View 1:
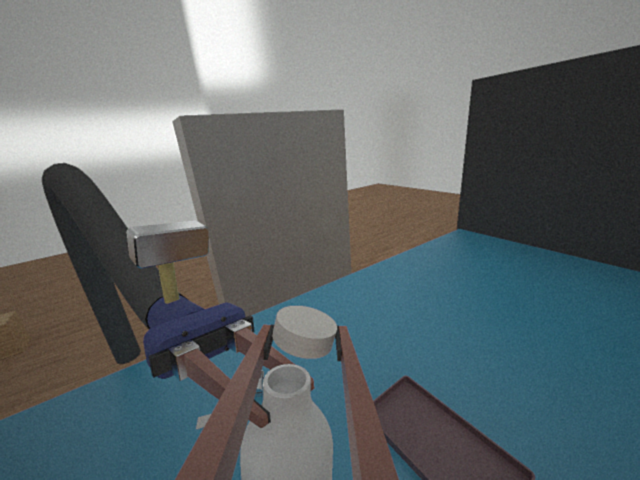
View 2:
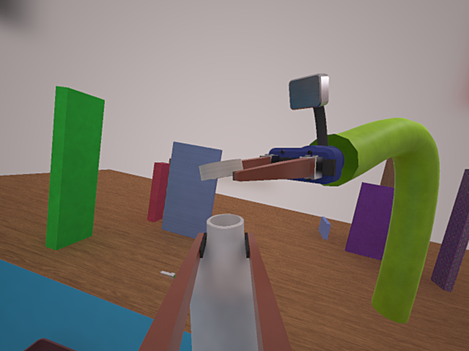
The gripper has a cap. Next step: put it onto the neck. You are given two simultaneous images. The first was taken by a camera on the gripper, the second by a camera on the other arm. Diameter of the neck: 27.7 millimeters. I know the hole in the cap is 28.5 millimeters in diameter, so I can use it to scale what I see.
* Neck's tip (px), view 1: (287, 379)
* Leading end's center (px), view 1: (302, 339)
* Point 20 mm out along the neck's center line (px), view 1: (286, 348)
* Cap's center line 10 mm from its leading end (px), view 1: (306, 322)
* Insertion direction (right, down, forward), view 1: [-0.02, 0.98, 0.21]
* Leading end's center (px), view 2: (222, 177)
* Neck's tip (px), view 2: (225, 220)
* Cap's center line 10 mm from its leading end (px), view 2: (220, 164)
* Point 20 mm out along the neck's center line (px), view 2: (224, 193)
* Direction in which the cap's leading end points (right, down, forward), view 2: [0.17, 0.98, 0.01]
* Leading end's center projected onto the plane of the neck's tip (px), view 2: (223, 214)
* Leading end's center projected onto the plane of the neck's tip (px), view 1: (302, 387)
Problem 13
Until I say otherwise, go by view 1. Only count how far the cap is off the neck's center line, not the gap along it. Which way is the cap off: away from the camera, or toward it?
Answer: toward
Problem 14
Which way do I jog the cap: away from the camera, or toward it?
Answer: away
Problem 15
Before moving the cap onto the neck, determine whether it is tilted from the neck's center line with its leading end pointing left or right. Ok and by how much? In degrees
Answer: Left, 12 degrees
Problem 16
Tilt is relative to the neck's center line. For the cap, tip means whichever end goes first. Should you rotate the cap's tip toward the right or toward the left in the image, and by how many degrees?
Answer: Toward the right, 12°
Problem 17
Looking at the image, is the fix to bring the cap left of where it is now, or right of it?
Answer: The fix is to bring it left.
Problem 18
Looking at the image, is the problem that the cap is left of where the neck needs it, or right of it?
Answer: It's right of it.
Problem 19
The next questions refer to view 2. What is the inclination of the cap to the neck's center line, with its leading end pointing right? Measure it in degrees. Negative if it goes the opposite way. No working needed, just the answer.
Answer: 9
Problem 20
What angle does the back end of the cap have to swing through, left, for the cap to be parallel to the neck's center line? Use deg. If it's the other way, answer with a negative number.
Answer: -9
